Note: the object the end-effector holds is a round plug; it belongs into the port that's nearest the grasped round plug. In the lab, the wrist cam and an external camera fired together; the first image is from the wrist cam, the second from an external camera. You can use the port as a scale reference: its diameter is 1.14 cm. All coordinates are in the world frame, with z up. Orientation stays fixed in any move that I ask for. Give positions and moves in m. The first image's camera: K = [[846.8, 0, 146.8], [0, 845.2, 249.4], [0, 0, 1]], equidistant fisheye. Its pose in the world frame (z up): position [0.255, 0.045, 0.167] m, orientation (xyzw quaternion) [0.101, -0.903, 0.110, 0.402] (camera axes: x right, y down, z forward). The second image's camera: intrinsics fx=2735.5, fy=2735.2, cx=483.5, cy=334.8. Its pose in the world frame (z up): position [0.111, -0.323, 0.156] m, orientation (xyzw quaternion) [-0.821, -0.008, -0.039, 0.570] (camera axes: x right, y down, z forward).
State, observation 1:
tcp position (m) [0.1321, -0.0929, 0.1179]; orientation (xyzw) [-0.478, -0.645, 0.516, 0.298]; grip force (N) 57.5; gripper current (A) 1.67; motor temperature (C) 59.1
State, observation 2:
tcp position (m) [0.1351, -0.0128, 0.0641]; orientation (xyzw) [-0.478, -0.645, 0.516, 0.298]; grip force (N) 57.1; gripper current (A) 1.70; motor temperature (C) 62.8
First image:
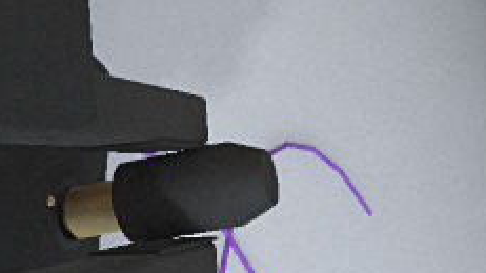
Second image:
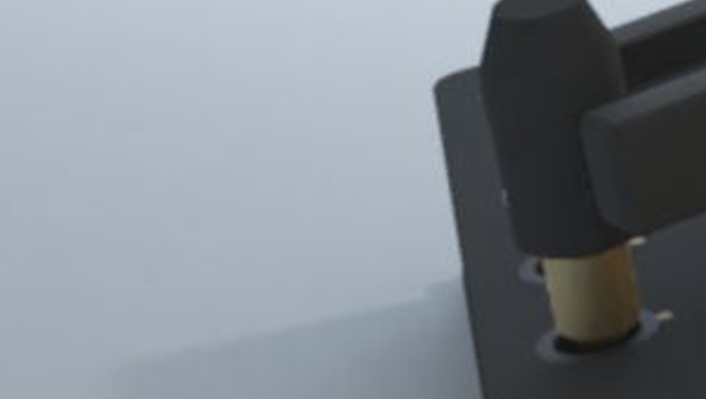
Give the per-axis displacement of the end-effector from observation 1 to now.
[0.0030, 0.0801, -0.0538]

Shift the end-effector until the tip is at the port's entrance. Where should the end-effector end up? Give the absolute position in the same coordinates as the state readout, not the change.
[0.1347, -0.0131, 0.0634]
